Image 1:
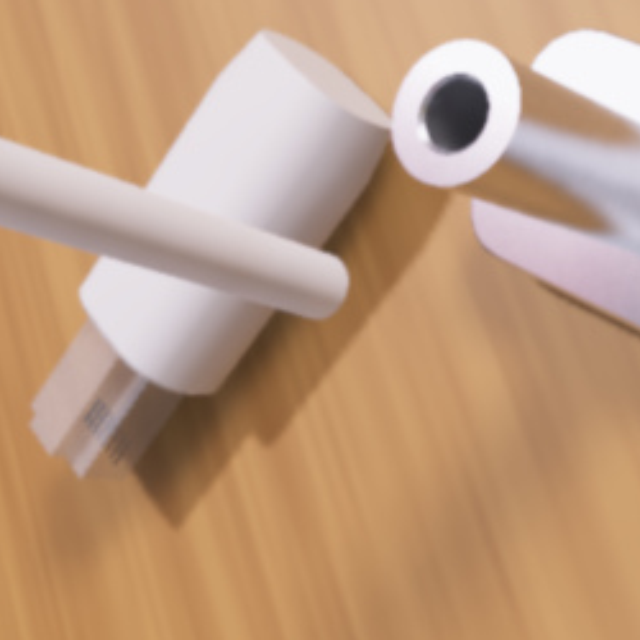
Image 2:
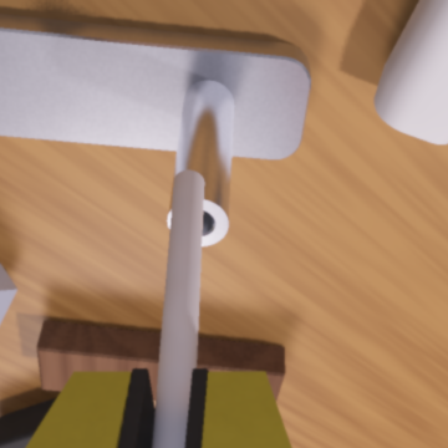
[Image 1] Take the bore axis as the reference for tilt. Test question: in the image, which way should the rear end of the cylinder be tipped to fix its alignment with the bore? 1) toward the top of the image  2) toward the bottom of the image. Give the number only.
2

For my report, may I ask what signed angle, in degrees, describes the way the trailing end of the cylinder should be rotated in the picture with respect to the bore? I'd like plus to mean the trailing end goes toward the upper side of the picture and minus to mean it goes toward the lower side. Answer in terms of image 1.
-3°

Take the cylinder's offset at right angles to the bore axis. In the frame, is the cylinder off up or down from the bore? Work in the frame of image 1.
down
